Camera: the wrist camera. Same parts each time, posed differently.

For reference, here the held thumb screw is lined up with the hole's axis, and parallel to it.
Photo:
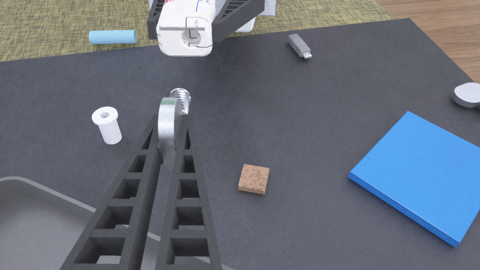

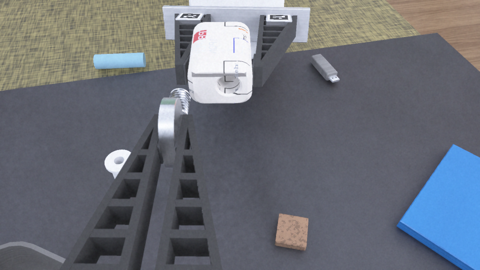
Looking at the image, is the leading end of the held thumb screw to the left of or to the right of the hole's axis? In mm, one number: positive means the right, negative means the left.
-22.4
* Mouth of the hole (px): (228, 86)
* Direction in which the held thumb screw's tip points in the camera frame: [0.01, -0.72, 0.69]

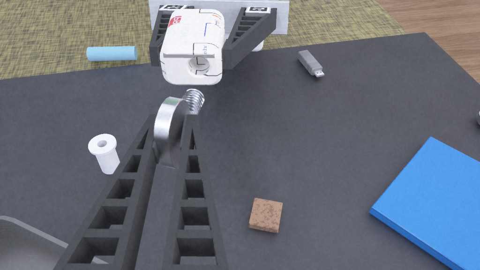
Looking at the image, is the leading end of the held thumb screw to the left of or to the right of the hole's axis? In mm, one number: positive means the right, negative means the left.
0.4
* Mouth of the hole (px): (198, 67)
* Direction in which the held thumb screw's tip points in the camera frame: [0.27, -0.70, 0.66]

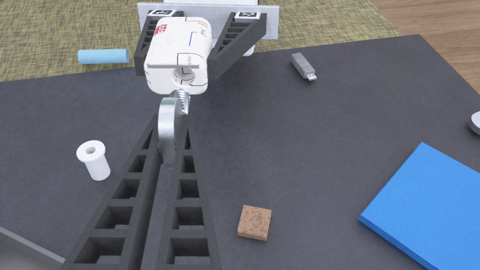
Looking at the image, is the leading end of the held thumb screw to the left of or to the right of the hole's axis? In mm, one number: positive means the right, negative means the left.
0.1
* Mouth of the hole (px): (183, 77)
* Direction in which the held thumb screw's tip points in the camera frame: [0.00, -0.72, 0.69]

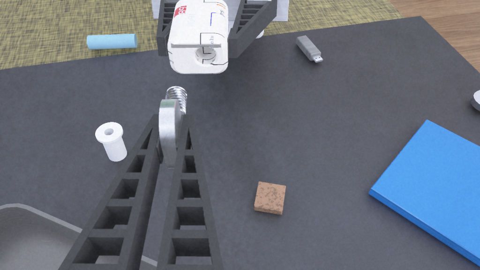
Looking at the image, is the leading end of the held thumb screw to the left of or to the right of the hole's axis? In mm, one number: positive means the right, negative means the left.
-11.9
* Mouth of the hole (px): (205, 56)
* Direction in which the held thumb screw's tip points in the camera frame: [-0.05, -0.77, 0.63]

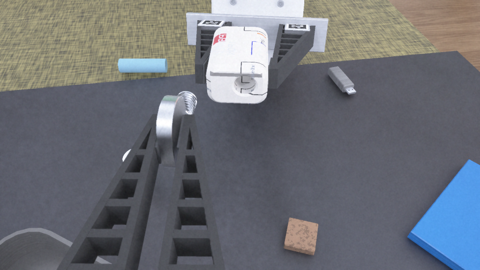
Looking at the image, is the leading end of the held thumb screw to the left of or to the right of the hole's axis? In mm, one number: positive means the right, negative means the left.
-26.6
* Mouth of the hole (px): (244, 86)
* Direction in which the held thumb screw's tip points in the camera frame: [0.12, -0.64, 0.76]

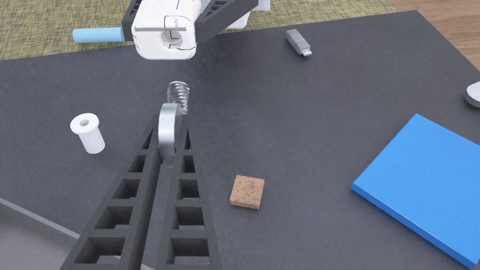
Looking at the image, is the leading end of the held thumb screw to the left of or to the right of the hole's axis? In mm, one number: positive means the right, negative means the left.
8.0
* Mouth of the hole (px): (171, 41)
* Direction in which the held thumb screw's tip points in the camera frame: [0.01, -0.90, 0.44]

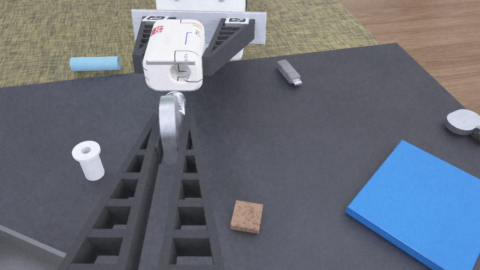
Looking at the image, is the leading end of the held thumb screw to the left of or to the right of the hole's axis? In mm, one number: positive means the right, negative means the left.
-0.5
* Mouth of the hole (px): (180, 73)
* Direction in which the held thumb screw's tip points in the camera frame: [-0.09, -0.64, 0.77]
